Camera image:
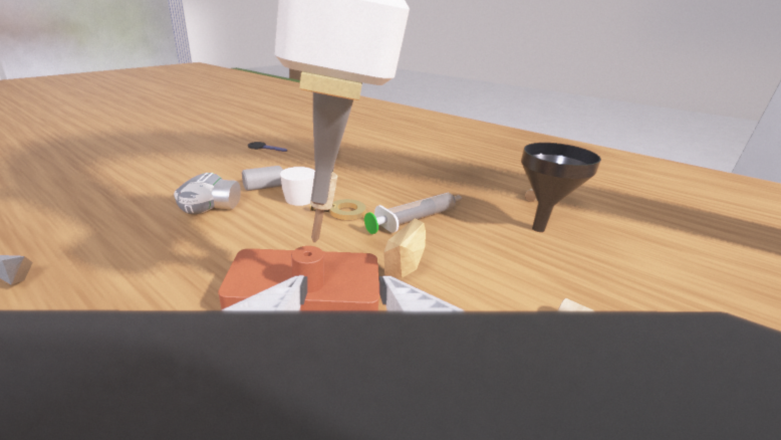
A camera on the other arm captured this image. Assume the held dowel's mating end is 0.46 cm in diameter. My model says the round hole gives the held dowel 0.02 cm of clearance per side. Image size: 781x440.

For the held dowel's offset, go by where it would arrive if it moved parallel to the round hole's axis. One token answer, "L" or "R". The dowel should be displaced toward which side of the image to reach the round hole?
L
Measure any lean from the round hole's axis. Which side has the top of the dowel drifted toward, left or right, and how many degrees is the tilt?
Right, 10°
